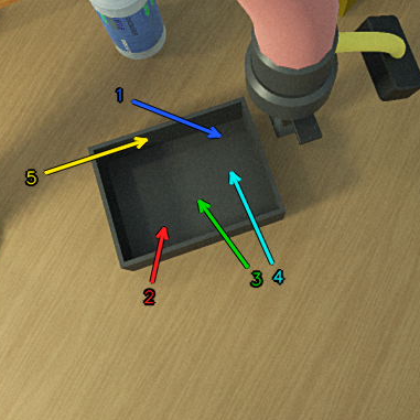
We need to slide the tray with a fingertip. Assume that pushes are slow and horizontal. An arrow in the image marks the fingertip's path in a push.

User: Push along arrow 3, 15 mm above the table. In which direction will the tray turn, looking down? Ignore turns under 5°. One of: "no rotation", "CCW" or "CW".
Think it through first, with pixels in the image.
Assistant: The push goes from [247, 266] to [199, 201].
In the image, it goes mostly up.
The center of mass is at [189, 186].
The push's line passes through the center of mass.
Pushing up, through the center of mass, slides it with almost no turn.
Answer: no rotation
